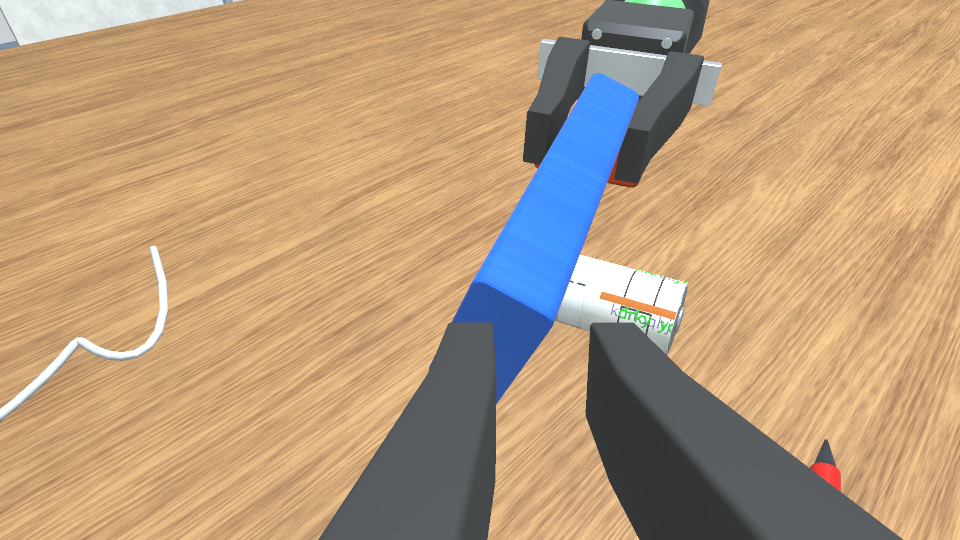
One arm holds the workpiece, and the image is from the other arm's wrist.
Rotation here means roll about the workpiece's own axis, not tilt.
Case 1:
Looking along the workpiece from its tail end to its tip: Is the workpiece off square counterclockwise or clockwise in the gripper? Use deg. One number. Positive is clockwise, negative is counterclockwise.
-19
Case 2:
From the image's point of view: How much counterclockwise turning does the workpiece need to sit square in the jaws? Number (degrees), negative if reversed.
19
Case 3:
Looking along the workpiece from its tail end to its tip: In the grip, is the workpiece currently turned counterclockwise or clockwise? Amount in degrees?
19 degrees counterclockwise
